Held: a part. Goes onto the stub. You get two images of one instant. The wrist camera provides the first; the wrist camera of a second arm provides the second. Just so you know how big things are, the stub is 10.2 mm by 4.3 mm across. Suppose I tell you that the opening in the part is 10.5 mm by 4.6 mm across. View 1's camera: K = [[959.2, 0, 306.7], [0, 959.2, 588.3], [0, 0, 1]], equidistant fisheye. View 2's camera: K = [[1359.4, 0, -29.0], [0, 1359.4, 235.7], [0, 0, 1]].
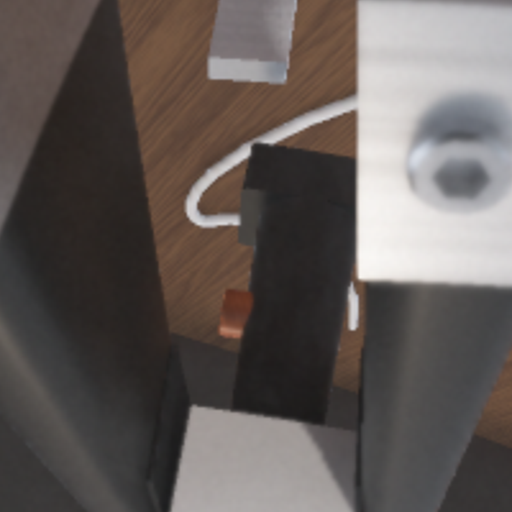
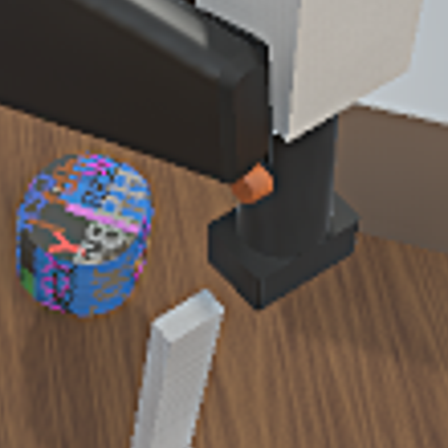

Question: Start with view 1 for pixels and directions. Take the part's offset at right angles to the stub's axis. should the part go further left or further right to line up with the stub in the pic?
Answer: further left
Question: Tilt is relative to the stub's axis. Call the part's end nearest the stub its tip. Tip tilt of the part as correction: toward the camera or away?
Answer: As correction, the tip should be tilted 5° toward the camera.
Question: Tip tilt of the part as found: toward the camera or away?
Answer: As found, the tip is tilted 5° away from the camera.
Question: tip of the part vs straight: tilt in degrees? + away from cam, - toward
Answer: +5°
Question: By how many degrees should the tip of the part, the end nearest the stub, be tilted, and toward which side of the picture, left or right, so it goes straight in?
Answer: 3° to the left
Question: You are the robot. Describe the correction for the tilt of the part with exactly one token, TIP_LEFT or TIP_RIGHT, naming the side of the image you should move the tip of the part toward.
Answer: TIP_LEFT
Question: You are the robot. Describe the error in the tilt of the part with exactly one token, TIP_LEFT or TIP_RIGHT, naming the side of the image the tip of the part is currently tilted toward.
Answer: TIP_RIGHT
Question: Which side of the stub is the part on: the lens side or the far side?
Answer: the far side
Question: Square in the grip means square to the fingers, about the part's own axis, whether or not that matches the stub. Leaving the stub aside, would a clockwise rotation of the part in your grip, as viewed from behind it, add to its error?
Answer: Yes
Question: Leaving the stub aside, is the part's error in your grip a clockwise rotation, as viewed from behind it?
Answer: Yes
